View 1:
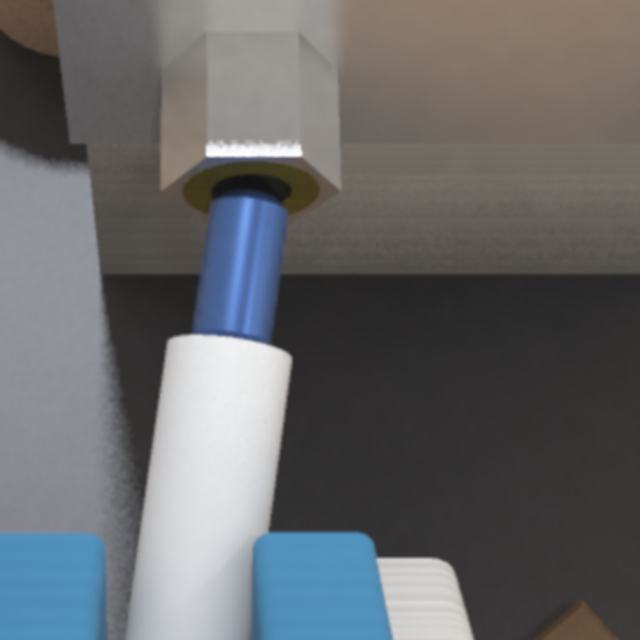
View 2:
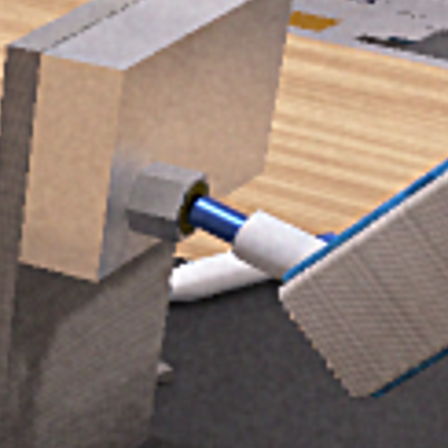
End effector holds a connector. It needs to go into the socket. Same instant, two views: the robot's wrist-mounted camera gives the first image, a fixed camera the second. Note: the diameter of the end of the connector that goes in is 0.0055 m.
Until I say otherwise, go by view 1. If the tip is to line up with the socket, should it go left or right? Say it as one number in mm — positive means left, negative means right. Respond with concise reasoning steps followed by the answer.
Tip at (251, 198), socket at (251, 191)
Gap along the axis ≈ 0.5 mm
Pushed straight in, it lands at (251, 191)
Its miss has a component of 0.1 px left
Scale that way ≈ 14.33 px/mm
Offset = 0.1 / 14.33 = 0.0 mm
Answer: 0.0

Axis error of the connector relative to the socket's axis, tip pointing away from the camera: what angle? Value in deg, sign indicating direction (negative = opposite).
-8
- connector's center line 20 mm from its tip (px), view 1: (211, 478)
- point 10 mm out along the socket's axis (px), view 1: (252, 324)
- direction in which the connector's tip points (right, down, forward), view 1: [0.14, -0.98, 0.14]
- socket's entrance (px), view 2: (193, 208)
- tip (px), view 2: (195, 209)
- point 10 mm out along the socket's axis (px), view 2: (247, 221)
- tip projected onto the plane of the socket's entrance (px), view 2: (192, 208)
